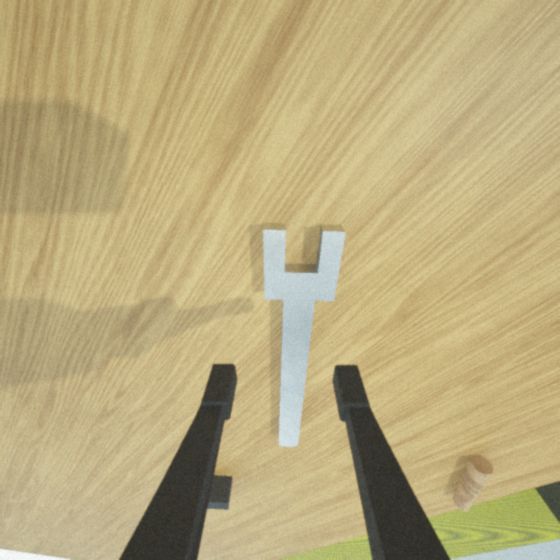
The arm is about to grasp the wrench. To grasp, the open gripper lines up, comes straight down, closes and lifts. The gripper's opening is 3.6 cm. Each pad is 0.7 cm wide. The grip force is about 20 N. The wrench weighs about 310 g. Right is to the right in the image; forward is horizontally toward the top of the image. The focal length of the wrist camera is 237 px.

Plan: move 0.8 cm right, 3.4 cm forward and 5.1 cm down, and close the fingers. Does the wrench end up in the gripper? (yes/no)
no

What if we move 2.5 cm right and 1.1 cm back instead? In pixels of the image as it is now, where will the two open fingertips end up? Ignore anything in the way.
[300, 389] and [391, 390]

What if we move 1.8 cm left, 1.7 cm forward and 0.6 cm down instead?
[184, 326] and [284, 327]
